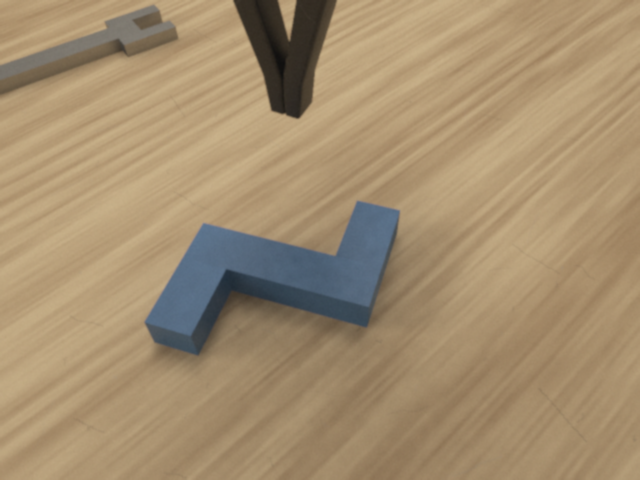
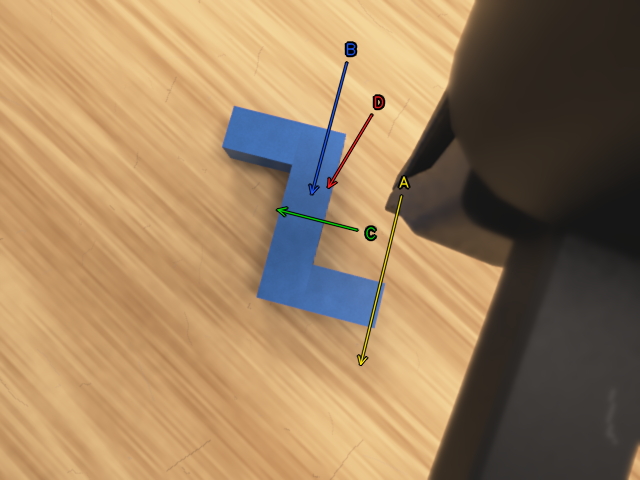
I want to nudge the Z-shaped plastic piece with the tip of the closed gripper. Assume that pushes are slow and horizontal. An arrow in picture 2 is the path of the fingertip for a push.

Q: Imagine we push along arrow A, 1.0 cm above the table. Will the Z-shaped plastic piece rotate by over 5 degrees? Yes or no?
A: Yes

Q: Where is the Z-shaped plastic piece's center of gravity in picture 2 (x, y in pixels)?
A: (303, 216)
